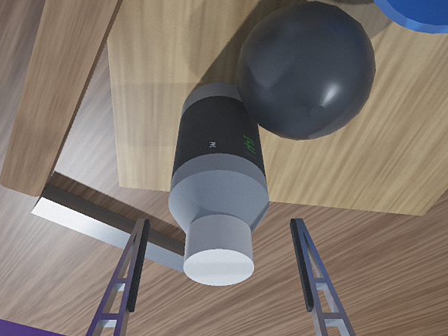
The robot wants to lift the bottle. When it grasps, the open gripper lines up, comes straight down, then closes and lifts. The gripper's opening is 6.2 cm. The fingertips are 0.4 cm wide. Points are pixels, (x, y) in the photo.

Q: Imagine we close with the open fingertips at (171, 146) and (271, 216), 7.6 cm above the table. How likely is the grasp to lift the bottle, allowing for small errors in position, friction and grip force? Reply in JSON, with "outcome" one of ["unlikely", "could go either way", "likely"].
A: {"outcome": "unlikely"}
